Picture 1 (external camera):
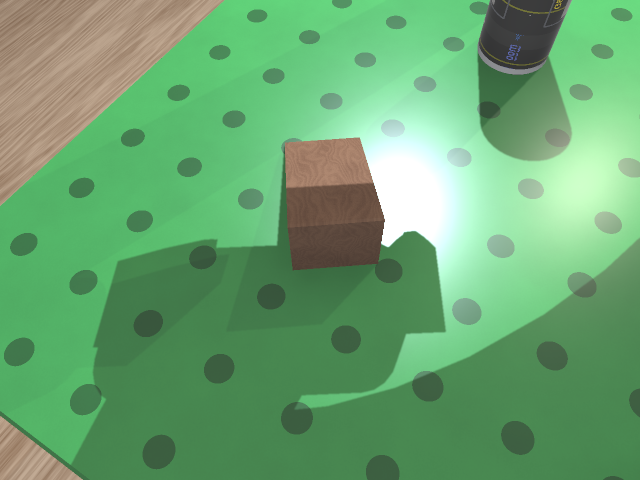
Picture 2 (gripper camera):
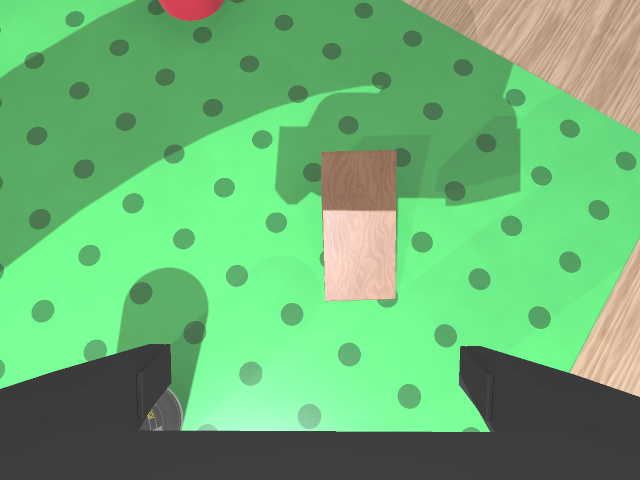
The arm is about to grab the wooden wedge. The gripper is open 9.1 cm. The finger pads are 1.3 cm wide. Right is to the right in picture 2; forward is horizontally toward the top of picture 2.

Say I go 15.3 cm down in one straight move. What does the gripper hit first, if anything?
Nothing
